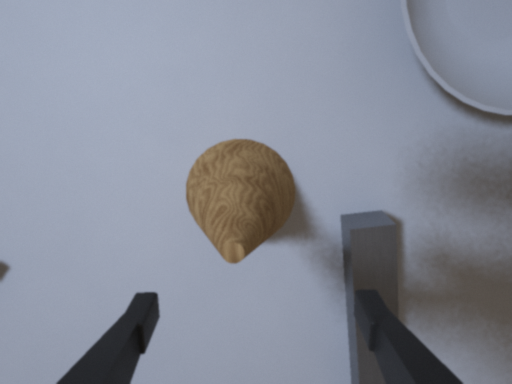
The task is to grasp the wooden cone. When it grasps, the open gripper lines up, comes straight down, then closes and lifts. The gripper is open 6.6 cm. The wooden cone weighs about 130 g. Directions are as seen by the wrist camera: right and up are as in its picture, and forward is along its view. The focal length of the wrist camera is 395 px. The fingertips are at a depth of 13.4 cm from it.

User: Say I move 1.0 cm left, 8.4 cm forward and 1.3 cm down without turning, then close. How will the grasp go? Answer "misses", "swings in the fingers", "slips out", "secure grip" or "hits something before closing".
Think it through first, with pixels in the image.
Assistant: Open fingertips: (178, 285) and (298, 284)
Their height above the table: 8.8 cm
Way in: clear.
Between the pads: nothing. They close 1.2 cm to the side of it.
Answer: misses

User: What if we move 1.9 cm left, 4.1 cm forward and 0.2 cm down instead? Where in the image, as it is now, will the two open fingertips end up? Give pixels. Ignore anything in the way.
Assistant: (138, 282) and (287, 280)

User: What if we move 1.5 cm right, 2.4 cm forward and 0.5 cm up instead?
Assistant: (212, 274) and (377, 272)

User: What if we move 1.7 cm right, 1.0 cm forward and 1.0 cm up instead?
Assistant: (213, 269) and (395, 267)

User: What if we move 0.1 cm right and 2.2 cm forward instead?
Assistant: (174, 288) and (341, 287)
